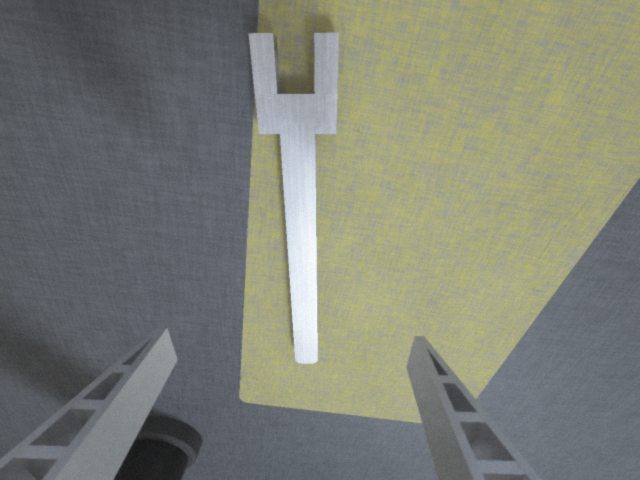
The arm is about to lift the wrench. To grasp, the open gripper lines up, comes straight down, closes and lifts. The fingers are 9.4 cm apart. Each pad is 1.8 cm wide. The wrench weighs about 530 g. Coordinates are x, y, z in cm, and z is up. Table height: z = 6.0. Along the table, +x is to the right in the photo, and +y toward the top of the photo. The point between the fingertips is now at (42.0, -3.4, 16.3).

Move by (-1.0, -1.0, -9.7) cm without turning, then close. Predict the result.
It's held firmly, and lifts cleanly.

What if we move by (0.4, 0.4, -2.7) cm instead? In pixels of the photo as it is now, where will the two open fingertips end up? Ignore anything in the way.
(207, 292) and (402, 298)

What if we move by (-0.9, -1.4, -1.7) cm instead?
(179, 336) and (375, 342)

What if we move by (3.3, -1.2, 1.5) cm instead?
(248, 402) and (506, 410)

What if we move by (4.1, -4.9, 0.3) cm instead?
(283, 423) and (483, 430)
